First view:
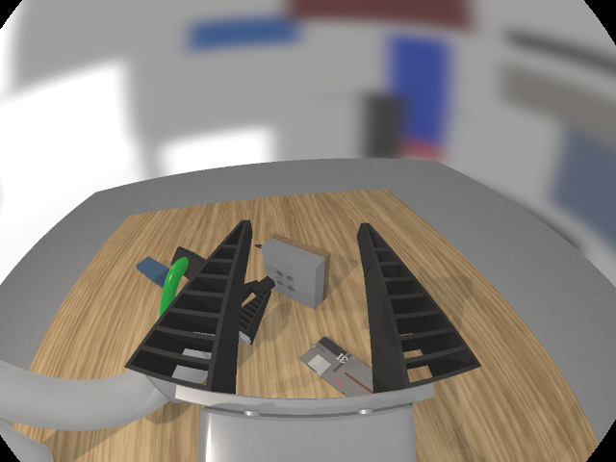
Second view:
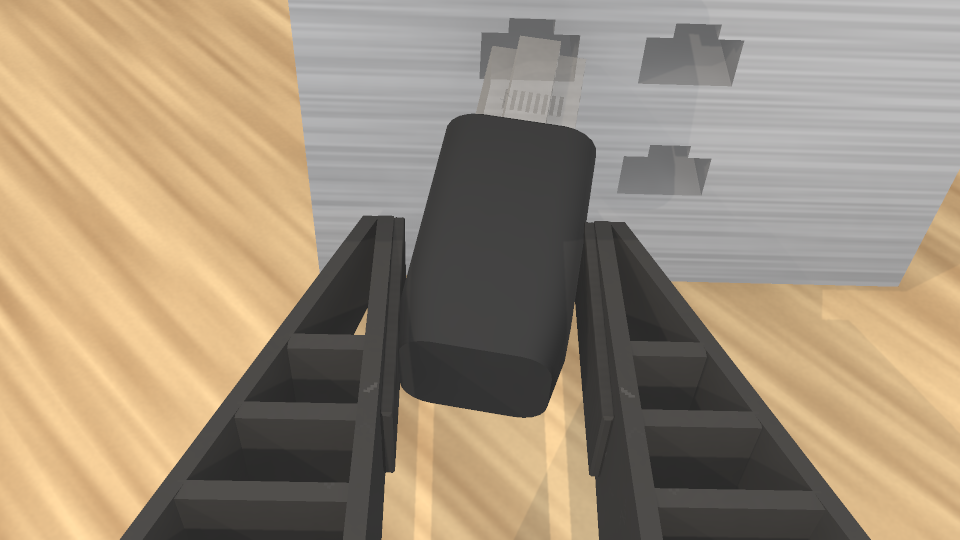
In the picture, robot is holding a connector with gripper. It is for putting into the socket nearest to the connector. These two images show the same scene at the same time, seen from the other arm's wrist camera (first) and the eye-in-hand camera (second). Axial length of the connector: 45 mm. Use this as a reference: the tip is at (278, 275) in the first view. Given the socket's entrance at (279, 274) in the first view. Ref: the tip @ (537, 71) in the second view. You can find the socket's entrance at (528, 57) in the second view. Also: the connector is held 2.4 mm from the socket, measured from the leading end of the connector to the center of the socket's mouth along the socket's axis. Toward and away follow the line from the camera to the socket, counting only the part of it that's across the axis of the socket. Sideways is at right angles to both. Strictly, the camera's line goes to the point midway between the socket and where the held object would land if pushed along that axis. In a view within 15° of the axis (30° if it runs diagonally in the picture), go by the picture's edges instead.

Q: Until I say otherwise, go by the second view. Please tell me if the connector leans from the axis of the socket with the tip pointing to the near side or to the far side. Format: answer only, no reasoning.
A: Near side
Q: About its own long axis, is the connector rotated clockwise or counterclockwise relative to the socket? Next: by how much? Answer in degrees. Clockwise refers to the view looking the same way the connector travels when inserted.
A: 0 degrees
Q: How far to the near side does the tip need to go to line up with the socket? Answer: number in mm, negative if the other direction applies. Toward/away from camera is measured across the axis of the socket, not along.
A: +0.4
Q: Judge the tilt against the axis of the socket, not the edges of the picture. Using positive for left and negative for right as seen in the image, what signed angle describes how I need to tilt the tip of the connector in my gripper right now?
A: 10°
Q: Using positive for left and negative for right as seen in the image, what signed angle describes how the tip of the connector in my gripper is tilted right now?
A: -10°
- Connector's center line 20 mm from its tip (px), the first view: (268, 282)
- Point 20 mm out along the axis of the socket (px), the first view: (270, 281)
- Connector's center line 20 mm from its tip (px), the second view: (513, 190)
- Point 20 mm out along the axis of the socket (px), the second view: (534, 166)
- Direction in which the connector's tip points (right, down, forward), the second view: [0.17, -0.79, 0.59]
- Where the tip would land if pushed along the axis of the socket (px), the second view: (536, 59)
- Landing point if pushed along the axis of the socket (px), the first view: (279, 274)
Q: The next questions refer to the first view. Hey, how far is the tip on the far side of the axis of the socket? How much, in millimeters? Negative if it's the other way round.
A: -0.4
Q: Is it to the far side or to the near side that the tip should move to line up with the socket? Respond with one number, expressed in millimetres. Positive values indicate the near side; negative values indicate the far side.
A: -0.4
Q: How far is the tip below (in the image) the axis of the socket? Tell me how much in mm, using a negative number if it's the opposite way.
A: +0.9
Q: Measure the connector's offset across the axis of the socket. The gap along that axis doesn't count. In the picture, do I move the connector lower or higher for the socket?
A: Move it higher in the picture.
